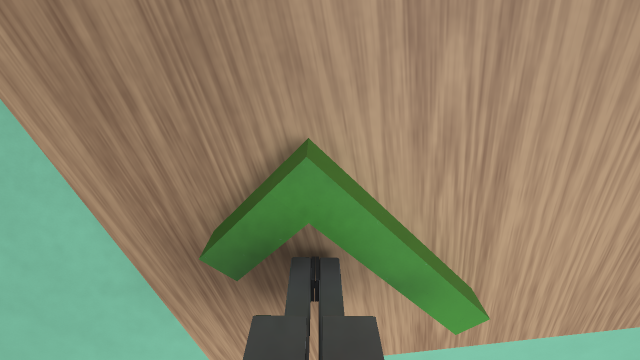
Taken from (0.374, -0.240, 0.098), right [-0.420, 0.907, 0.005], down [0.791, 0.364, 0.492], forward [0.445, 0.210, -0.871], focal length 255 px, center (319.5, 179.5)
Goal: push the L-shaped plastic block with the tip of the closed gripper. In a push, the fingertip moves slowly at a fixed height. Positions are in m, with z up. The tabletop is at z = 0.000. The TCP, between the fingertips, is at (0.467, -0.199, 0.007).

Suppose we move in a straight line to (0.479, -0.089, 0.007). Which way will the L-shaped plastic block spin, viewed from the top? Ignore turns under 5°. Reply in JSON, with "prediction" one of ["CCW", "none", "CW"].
{"prediction": "none"}
